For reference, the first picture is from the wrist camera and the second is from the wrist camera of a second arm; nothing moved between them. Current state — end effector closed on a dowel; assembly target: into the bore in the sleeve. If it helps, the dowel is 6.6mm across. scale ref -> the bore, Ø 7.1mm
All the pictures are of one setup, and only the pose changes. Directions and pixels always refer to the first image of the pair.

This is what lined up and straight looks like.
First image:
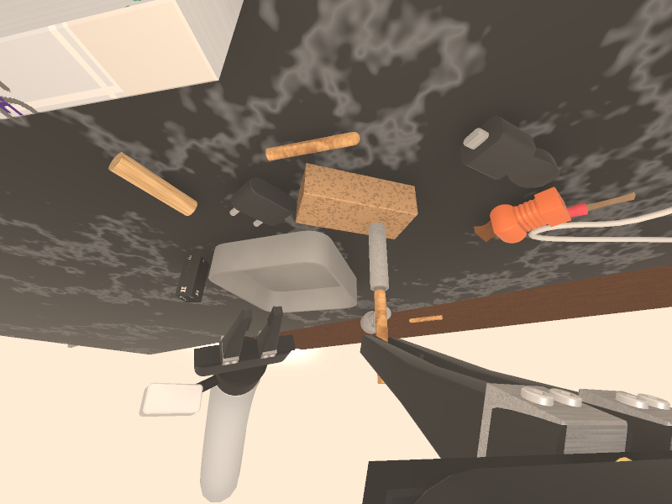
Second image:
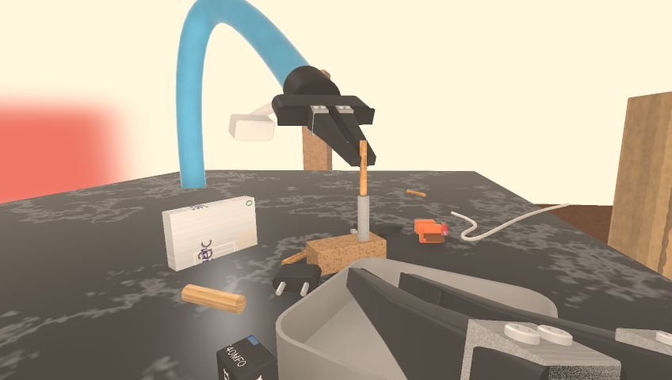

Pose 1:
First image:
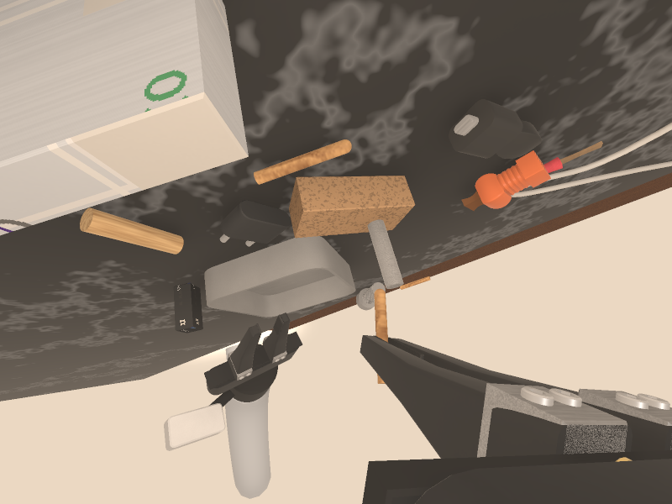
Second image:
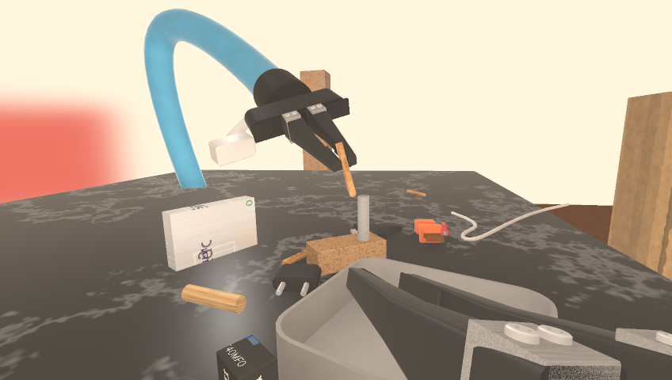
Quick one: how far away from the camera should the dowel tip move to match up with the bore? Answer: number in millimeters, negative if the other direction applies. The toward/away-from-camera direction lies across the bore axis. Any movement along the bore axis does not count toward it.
5.2

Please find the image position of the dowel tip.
(379, 289)

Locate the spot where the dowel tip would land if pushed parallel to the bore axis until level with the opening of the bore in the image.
(379, 288)

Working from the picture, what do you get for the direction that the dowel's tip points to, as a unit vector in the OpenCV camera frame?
[0.02, -0.90, 0.44]

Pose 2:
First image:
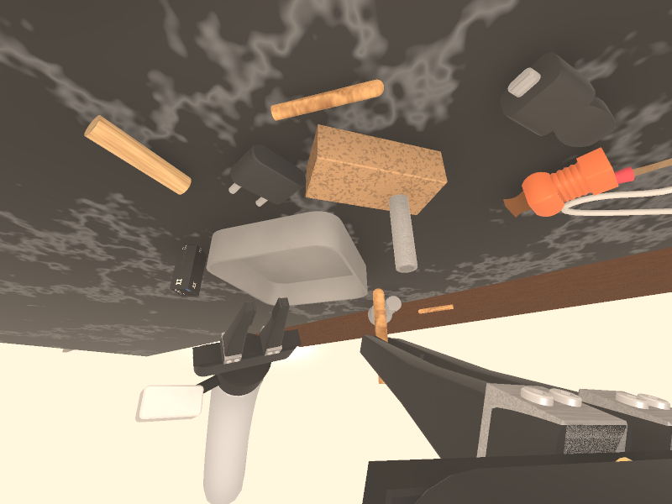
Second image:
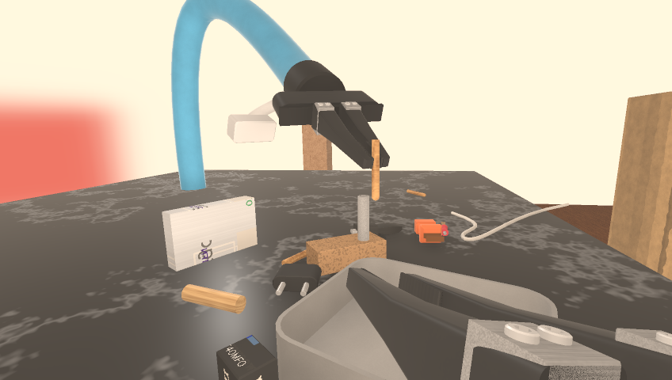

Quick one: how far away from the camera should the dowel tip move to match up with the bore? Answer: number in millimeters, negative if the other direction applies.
-23.0

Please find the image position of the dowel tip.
(377, 288)

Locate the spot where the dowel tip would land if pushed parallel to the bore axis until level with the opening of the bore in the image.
(377, 286)

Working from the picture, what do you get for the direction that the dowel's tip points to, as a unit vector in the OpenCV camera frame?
[-0.01, -0.90, 0.43]

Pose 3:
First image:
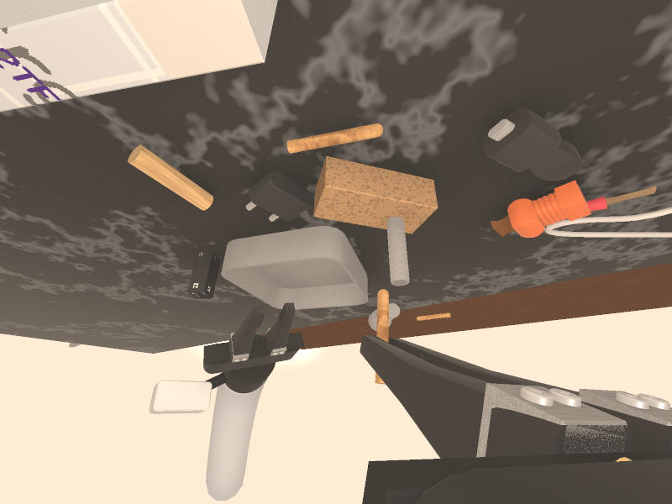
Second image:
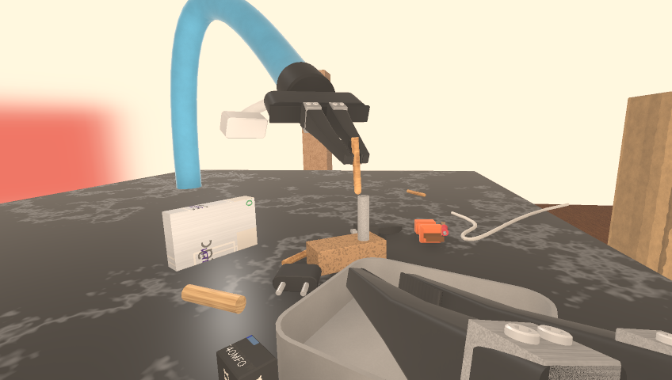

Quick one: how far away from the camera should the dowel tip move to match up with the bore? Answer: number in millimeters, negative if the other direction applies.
-0.8

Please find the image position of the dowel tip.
(383, 289)

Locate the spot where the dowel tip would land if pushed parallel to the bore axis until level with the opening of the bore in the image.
(383, 284)

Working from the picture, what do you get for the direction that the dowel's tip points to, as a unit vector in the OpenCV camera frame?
[0.09, -0.89, 0.44]

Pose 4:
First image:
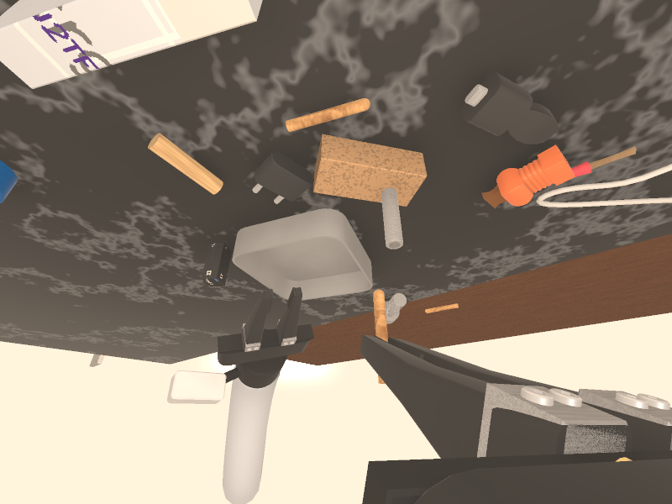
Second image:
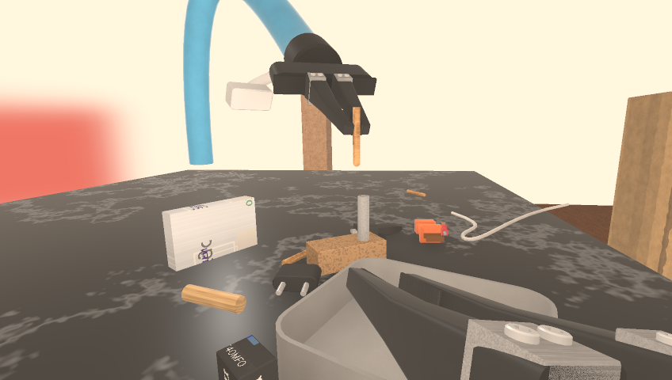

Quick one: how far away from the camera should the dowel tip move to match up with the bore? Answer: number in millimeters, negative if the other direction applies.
-1.8

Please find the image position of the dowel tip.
(378, 289)

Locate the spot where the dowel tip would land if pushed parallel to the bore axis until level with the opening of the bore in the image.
(375, 248)

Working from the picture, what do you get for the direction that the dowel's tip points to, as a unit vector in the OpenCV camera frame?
[0.01, -0.88, 0.48]

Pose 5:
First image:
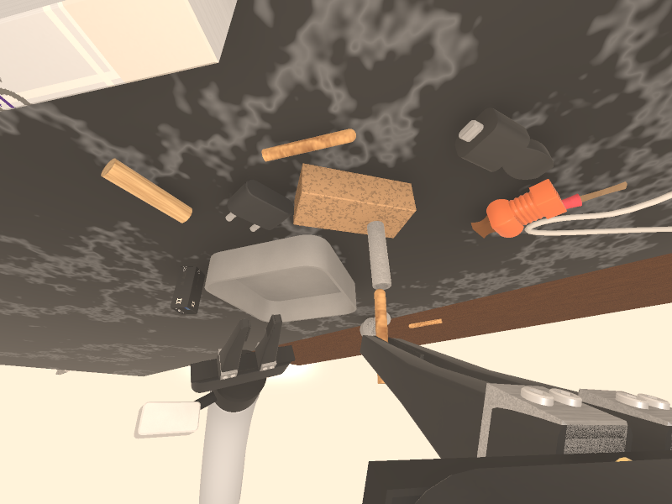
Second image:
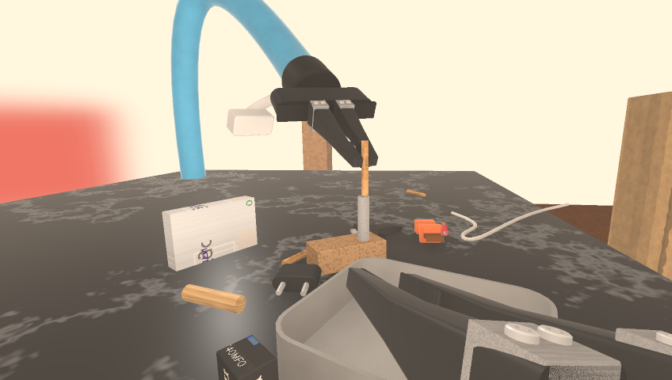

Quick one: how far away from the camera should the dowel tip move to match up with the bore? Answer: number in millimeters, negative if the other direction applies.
-3.0

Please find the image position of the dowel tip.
(379, 289)

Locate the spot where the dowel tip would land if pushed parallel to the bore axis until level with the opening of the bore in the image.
(379, 288)

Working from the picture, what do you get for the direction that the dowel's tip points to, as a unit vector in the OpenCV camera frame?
[0.02, -0.90, 0.44]
